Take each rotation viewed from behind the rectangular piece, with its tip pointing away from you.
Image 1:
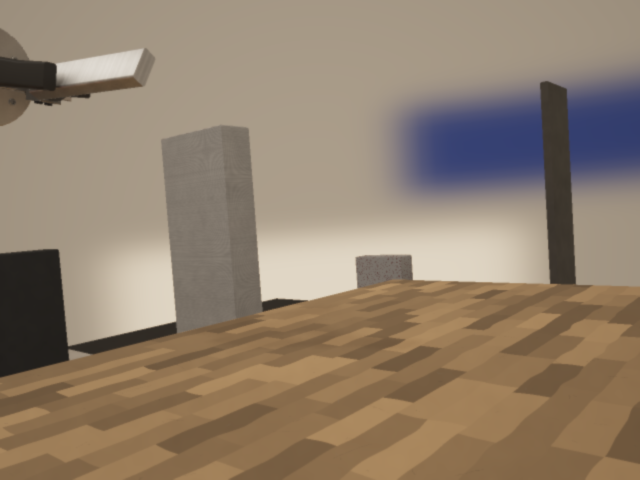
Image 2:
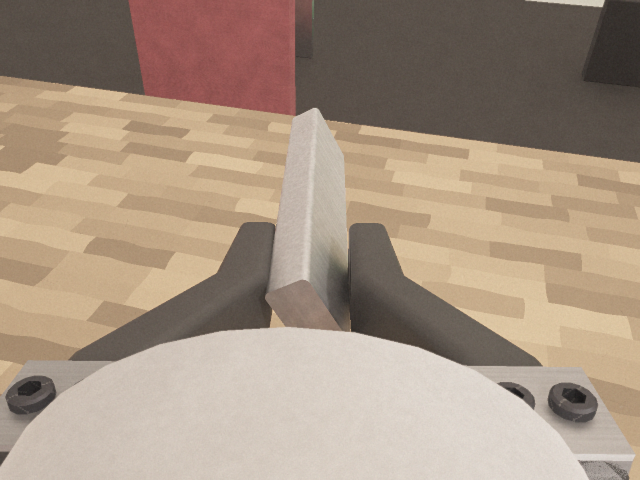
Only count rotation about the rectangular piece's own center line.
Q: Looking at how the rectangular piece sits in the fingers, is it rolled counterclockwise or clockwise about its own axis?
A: counterclockwise
